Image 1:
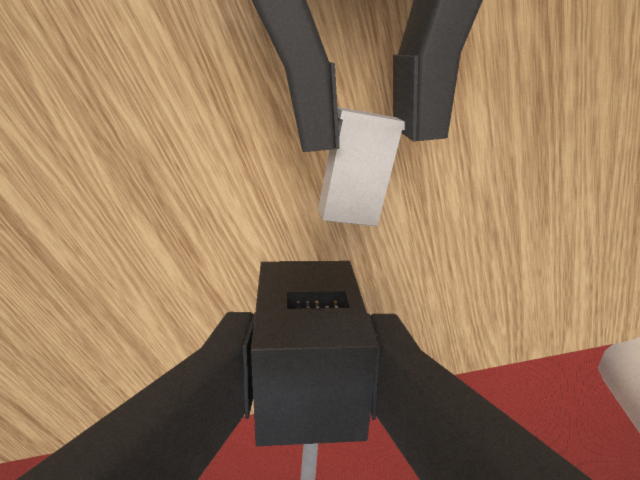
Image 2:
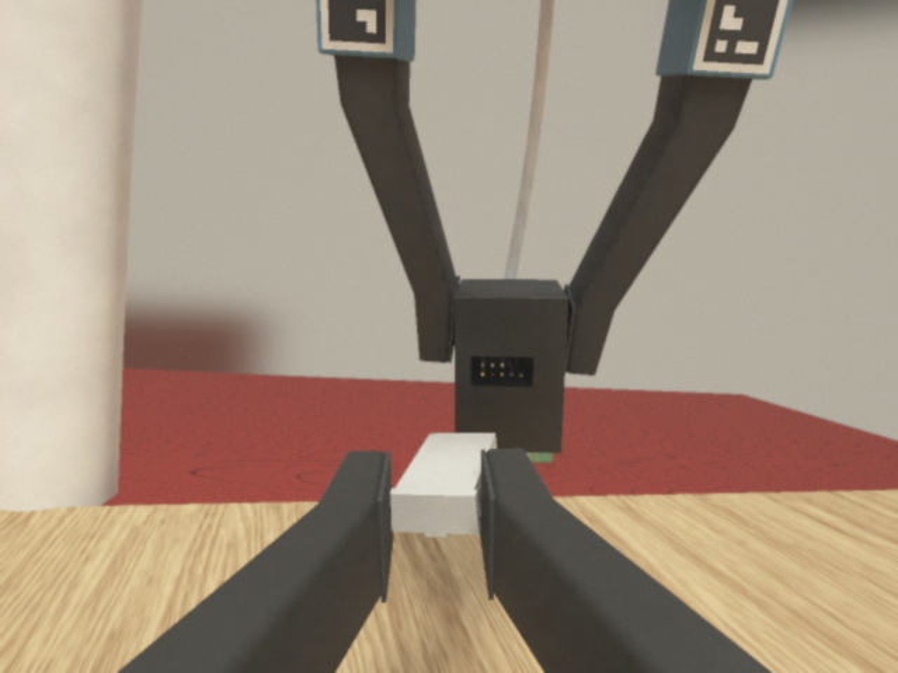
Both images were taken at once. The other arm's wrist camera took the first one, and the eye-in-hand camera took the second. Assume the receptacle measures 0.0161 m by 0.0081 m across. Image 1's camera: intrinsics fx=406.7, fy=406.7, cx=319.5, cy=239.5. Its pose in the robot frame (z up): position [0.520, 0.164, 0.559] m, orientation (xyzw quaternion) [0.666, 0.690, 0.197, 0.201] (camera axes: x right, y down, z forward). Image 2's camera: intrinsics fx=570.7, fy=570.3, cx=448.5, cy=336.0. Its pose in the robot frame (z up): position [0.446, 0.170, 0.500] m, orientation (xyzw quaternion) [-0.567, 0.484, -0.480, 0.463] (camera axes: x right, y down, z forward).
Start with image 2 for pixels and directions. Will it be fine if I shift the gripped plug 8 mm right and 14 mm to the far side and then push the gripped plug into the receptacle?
No. That move goes the wrong way. Tilt the gripped plug's back end 9° right, pivoting on its leading end. Twist it 6° clockwise, as seen from its back end. Shift the gripped plug 8 mm right and 14 mm to the near side. Then guide it straight in.
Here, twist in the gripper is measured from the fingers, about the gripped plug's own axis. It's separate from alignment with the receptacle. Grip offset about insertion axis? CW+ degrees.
-6°
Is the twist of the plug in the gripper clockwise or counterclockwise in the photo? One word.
counterclockwise
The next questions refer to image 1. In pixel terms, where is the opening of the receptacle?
(317, 299)
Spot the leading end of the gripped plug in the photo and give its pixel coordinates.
(347, 218)
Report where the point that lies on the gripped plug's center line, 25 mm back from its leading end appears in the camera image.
(367, 128)
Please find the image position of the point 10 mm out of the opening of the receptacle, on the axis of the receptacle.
(318, 266)
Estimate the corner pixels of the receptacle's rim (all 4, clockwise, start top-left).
(286, 292), (345, 291), (349, 307), (287, 308)
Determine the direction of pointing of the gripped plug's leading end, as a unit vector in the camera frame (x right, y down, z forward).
[-0.18, 0.91, 0.38]
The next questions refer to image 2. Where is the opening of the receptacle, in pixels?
(502, 371)
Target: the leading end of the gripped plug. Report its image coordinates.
(464, 447)
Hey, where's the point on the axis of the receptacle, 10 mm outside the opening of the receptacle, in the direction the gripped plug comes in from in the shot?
(502, 384)
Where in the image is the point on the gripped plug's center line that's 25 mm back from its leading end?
(437, 504)
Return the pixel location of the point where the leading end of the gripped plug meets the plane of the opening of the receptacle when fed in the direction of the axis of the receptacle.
(468, 418)
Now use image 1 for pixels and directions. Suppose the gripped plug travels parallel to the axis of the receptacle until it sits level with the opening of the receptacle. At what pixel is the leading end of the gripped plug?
(343, 274)
